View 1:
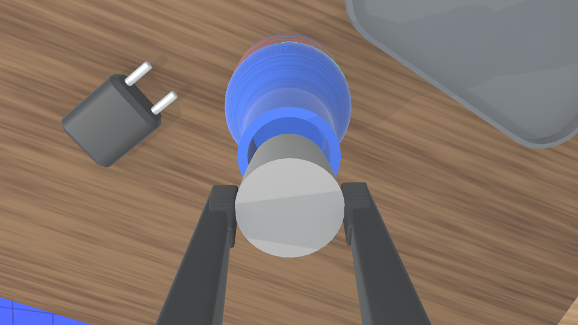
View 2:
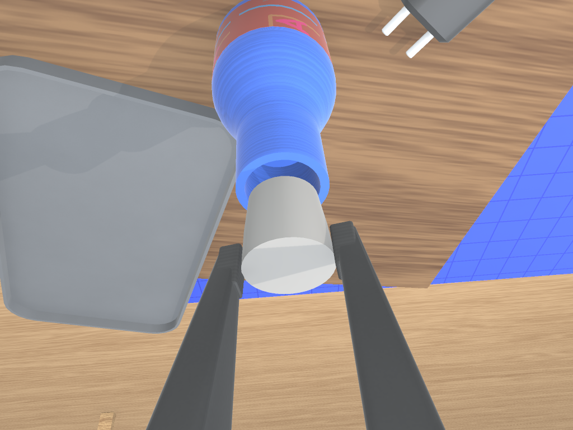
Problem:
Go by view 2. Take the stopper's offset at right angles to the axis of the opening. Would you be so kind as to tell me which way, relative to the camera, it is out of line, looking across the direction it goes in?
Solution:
Toward the camera
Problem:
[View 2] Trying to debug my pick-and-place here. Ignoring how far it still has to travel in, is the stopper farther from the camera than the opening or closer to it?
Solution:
Closer
